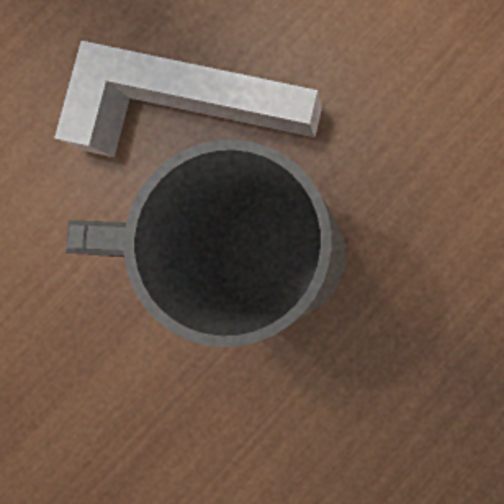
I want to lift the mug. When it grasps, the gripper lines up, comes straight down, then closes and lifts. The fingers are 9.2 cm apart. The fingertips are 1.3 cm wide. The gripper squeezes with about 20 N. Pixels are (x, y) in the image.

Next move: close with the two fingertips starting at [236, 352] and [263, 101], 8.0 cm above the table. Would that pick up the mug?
Yes
